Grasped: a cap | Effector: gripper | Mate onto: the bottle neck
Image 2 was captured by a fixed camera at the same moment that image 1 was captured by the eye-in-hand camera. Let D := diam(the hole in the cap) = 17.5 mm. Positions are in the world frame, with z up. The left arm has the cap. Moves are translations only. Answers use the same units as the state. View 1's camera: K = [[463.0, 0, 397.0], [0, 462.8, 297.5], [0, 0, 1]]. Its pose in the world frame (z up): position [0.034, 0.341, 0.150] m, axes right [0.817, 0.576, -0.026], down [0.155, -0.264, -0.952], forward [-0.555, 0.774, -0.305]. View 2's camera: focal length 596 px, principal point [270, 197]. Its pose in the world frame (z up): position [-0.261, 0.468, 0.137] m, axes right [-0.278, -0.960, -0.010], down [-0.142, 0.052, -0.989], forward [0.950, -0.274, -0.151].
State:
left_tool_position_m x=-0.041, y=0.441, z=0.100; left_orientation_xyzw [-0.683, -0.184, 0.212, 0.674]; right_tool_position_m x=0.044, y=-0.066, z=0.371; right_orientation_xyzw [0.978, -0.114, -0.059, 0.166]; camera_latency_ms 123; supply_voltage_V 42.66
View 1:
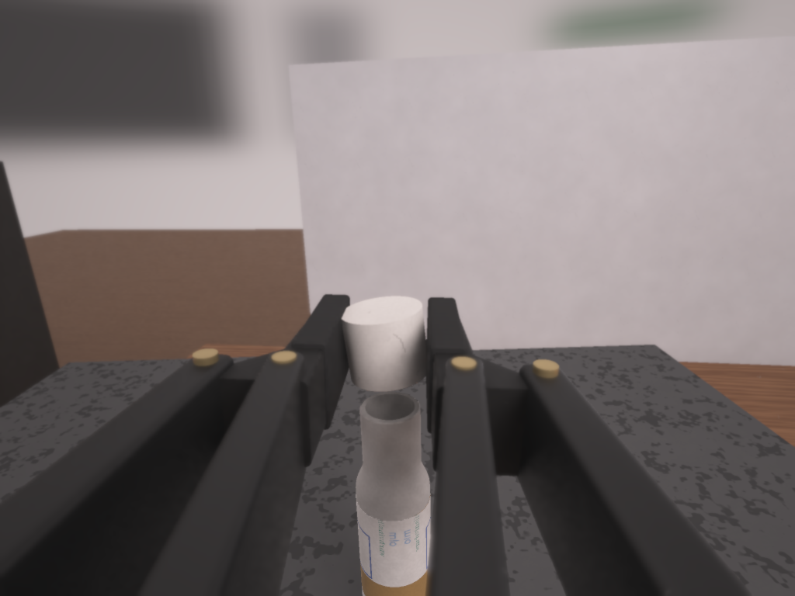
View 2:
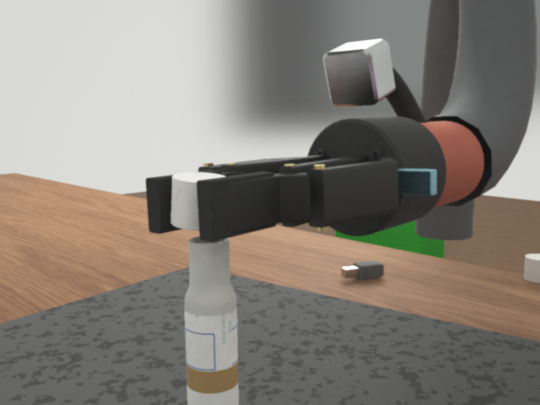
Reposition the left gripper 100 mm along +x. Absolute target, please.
x=0.059, y=0.441, z=0.100
